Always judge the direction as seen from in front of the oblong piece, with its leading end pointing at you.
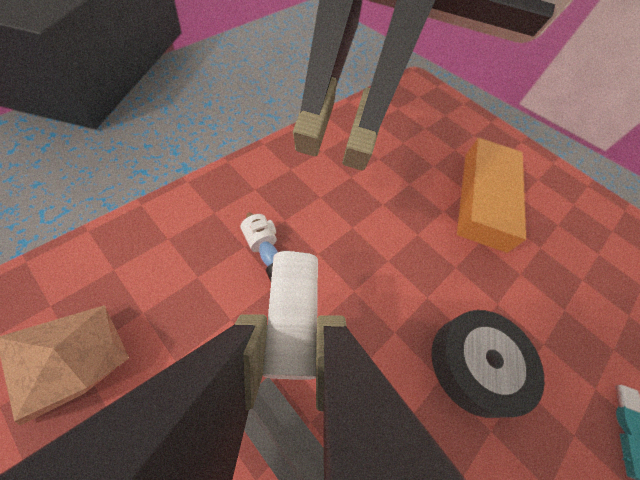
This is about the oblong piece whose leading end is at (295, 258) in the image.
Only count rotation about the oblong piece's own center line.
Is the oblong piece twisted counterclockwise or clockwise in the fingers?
Counterclockwise

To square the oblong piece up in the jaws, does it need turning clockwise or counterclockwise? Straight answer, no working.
Clockwise
